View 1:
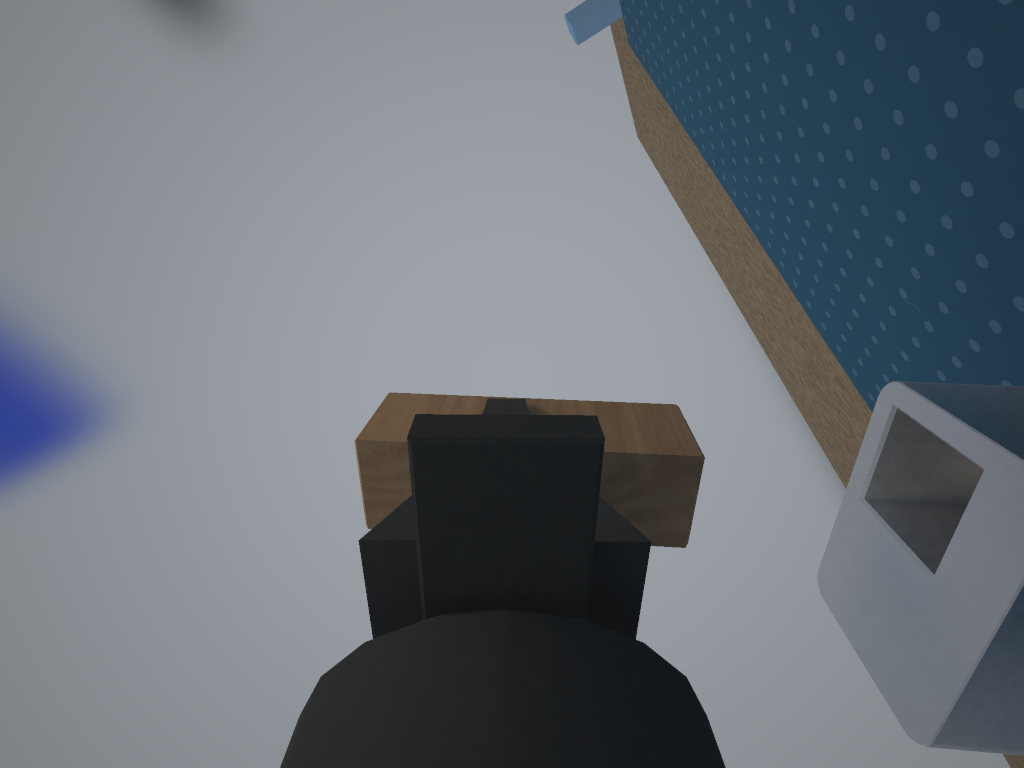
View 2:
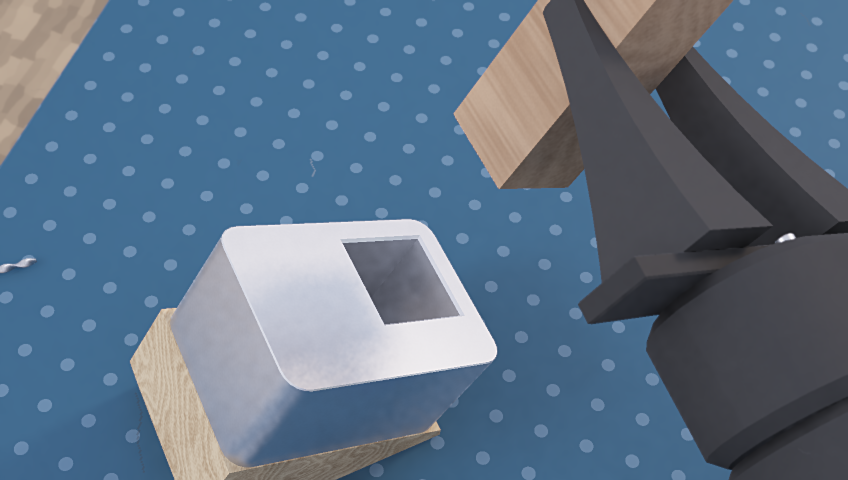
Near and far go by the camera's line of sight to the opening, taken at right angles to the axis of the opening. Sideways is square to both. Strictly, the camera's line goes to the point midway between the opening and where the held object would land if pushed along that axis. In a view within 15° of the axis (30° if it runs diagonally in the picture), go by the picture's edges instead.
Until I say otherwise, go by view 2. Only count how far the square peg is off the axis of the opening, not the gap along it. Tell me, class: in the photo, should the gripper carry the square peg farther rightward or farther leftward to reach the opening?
It should carry it farther leftward.

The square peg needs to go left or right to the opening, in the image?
Left
